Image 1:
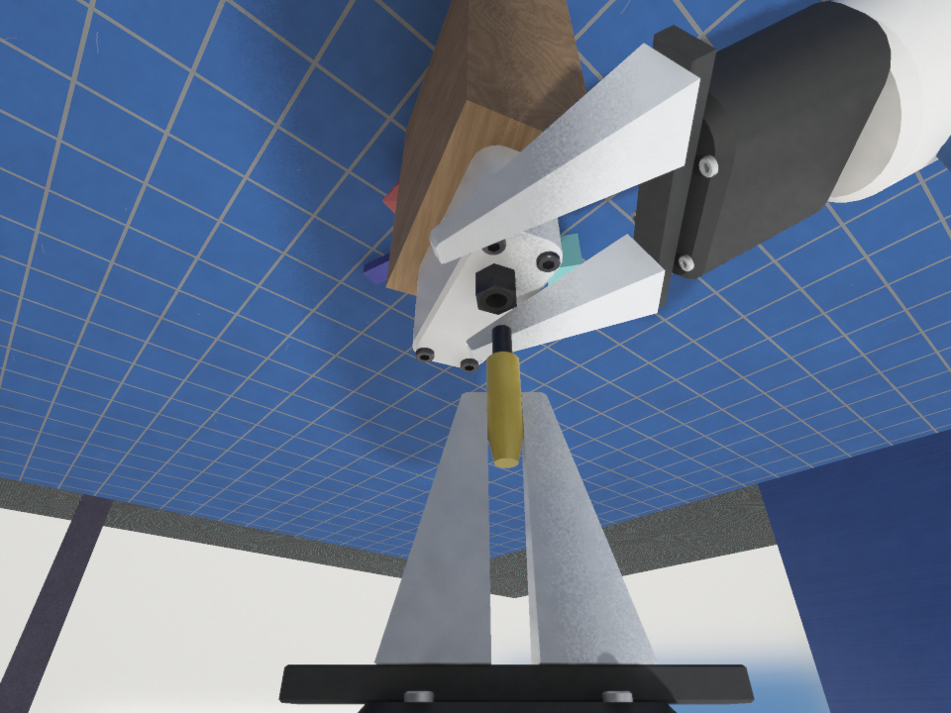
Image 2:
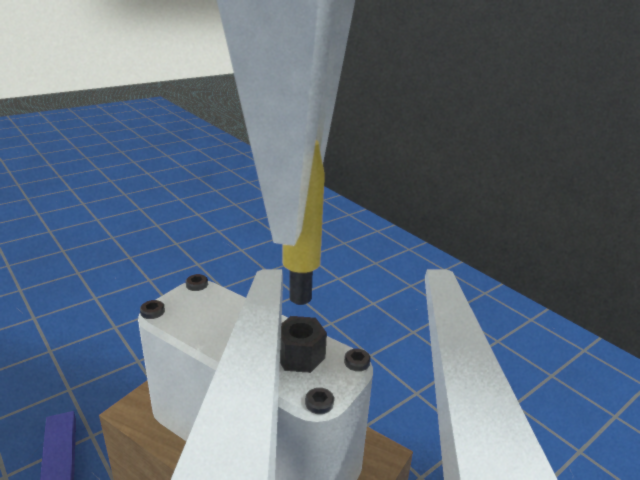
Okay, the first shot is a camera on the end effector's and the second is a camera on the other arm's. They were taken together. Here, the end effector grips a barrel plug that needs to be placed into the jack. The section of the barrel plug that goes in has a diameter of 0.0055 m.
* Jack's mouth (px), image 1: [496, 300]
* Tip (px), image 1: [501, 328]
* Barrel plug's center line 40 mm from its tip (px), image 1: [506, 461]
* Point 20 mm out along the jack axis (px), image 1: [498, 357]
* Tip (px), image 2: [300, 300]
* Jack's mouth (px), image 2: [300, 330]
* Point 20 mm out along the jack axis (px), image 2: [302, 264]
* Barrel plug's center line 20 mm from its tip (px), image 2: [302, 228]
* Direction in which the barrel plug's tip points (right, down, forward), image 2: [-0.05, 0.88, 0.48]
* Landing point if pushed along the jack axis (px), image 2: [299, 333]
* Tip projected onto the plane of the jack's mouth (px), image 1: [500, 300]
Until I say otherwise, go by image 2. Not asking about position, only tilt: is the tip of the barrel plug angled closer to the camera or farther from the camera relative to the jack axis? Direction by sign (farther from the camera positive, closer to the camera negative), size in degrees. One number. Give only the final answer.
0
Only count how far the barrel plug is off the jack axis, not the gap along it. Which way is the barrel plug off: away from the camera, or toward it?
toward
